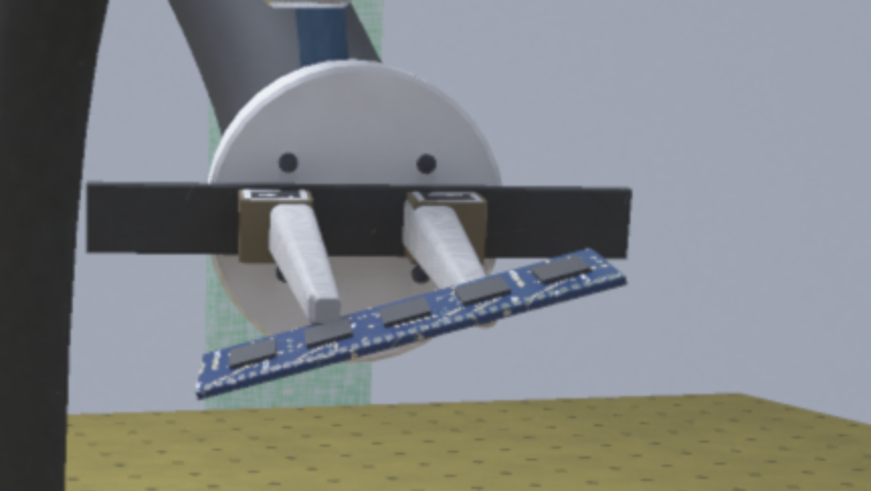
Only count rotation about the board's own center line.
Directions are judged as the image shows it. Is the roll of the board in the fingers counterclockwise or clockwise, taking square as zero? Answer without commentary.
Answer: Counterclockwise

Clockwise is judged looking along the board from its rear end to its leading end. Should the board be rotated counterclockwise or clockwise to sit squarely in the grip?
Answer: Counterclockwise

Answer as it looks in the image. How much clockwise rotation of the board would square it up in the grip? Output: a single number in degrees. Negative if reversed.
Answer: 16.7
